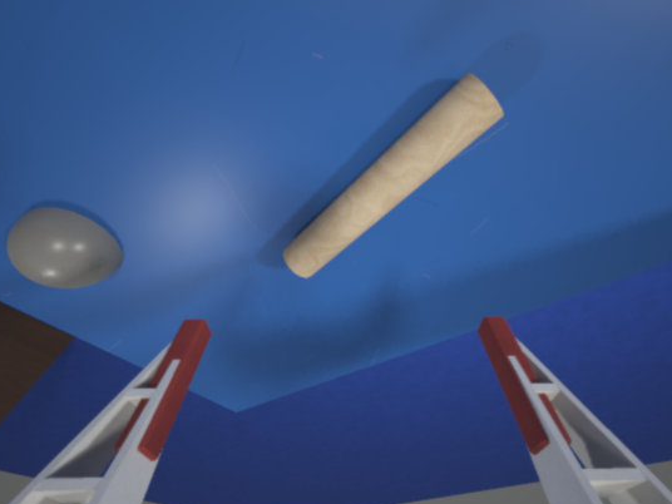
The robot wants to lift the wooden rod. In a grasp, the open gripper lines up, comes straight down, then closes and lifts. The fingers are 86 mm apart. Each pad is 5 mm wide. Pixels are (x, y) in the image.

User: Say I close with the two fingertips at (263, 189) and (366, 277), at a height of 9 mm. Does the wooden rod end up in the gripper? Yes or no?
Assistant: Yes
